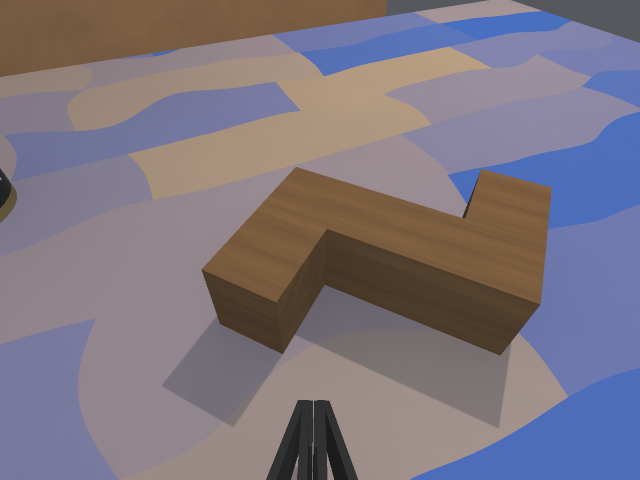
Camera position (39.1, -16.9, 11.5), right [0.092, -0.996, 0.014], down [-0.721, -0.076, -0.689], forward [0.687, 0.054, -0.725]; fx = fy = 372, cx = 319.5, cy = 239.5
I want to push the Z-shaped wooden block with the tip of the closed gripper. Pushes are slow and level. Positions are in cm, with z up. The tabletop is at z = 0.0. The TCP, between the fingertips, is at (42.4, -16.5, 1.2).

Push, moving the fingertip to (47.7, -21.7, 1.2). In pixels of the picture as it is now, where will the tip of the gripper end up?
(475, 275)

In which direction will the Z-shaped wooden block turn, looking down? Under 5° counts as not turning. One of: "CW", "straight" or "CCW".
CCW

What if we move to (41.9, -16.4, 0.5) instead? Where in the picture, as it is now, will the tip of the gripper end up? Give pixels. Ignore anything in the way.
(308, 446)

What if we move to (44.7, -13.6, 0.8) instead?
(229, 334)

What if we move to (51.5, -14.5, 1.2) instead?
(289, 192)

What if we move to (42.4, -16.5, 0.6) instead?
(313, 424)

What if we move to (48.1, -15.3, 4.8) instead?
(294, 171)

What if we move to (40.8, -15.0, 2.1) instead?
(234, 473)
